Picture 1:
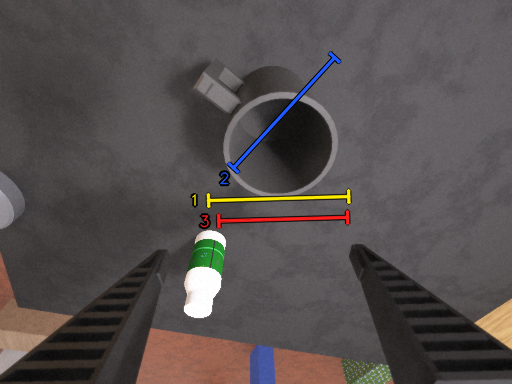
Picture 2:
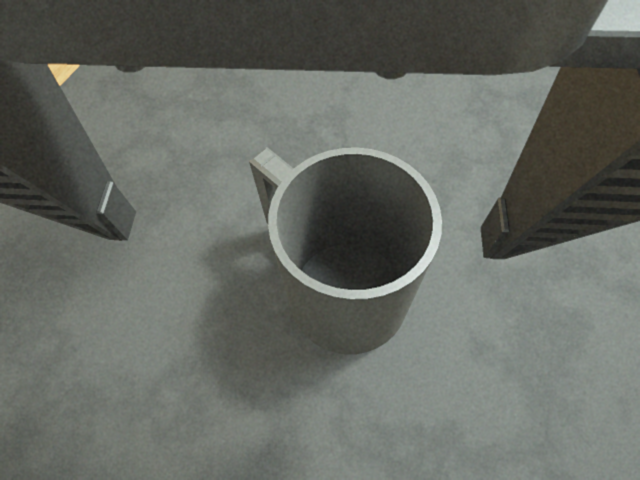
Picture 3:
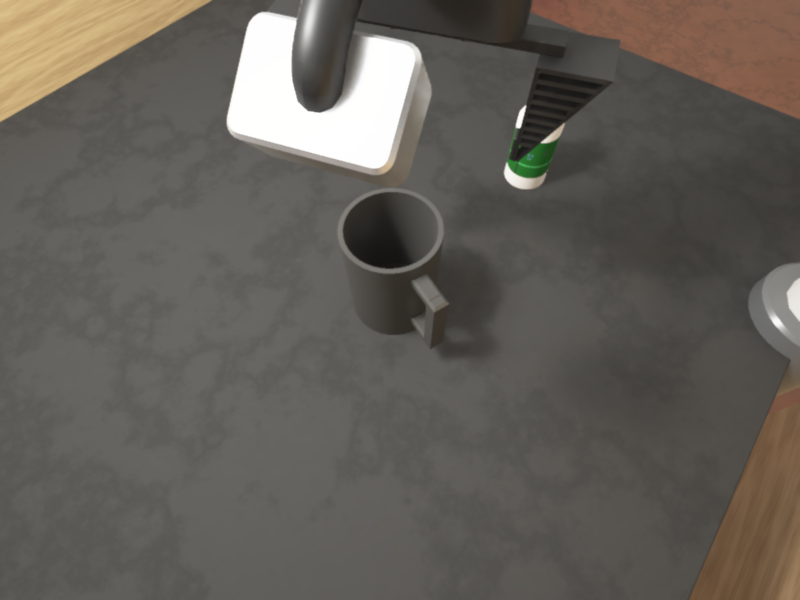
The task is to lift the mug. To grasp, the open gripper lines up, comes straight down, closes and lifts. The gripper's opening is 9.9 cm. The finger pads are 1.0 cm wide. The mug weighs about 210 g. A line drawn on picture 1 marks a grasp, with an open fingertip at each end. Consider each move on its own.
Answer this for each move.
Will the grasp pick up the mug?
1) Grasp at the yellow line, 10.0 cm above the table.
No.
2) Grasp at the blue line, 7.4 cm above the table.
Yes.
